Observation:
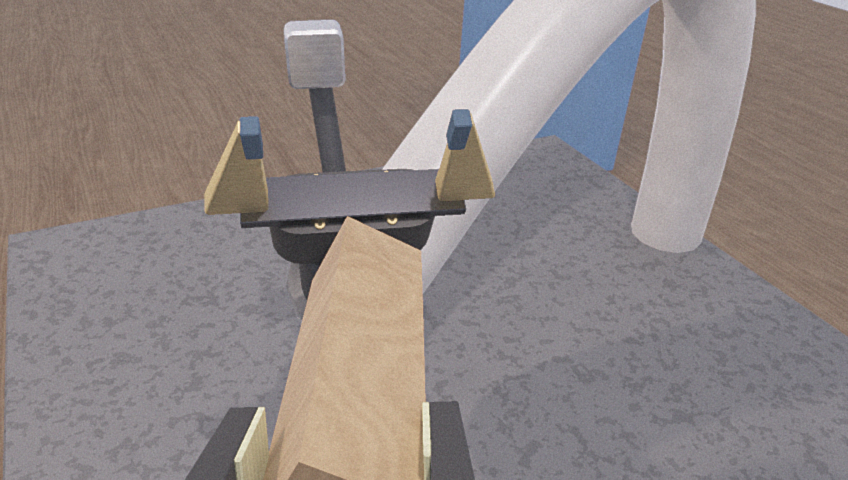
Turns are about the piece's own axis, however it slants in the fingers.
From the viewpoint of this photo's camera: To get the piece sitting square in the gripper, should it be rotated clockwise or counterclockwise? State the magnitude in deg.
counterclockwise, 30 deg
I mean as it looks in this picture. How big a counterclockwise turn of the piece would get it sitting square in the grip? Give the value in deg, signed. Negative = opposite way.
30
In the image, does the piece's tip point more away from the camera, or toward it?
away
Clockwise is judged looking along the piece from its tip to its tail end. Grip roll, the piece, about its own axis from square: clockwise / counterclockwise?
counterclockwise
